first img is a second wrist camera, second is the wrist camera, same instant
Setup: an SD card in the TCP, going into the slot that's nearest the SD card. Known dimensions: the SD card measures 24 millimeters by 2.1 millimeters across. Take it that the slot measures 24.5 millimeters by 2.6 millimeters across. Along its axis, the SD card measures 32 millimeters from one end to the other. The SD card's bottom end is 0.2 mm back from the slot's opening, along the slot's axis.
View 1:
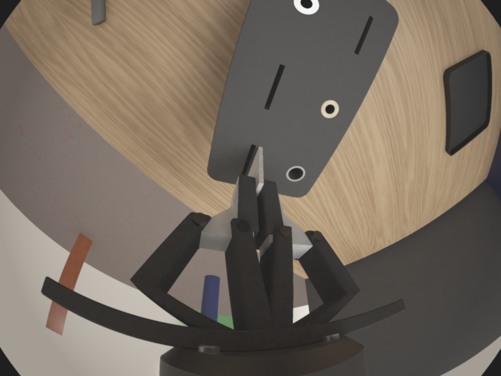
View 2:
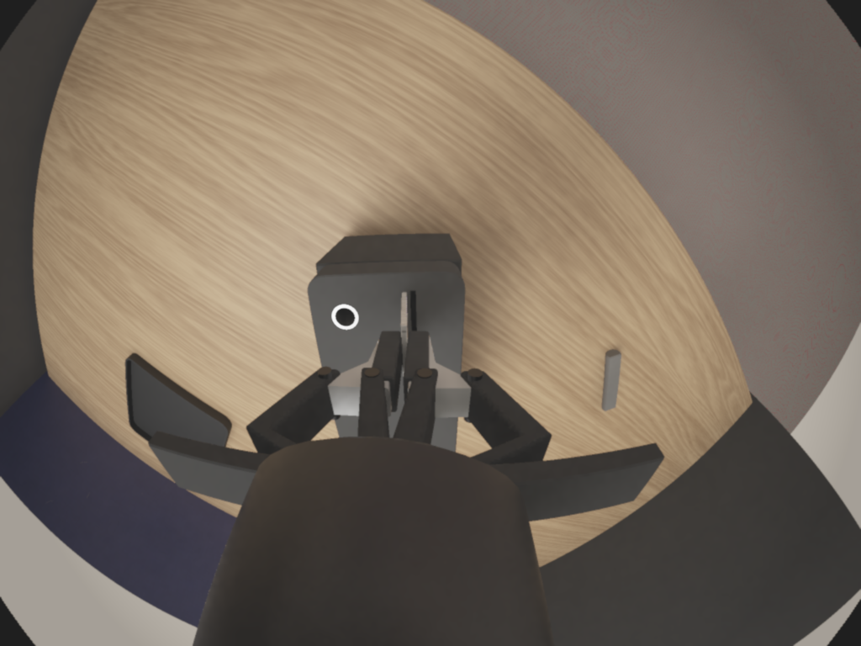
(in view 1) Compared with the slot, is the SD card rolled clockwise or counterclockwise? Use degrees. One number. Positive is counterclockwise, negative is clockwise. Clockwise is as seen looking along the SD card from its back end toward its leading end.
-1

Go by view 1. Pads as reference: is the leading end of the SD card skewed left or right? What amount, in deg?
Right, 4°

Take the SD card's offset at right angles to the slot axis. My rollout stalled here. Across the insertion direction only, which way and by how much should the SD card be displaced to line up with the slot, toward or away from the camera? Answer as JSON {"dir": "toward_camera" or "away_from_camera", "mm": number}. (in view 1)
{"dir": "toward_camera", "mm": 0.8}

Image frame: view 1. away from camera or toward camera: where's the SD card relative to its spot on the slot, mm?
away from camera, 0.8 mm
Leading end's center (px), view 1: [254, 163]
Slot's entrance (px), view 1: [247, 161]
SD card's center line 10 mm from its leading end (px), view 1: [254, 173]
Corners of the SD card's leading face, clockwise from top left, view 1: [259, 146], [262, 147], [250, 178], [247, 177]
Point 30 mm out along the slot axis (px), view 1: [247, 197]
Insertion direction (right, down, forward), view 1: [0.00, -0.68, 0.73]
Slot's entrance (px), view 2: [413, 315]
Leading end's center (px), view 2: [404, 316]
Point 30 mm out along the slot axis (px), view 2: [412, 350]
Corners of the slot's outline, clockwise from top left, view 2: [409, 290], [415, 290], [417, 339], [411, 339]
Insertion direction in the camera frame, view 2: [-0.04, -0.45, 0.89]
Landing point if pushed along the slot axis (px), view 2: [405, 316]
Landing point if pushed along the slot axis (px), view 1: [254, 162]

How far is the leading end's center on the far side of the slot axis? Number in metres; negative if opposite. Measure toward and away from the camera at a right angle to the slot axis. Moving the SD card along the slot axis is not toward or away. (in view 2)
0.0007
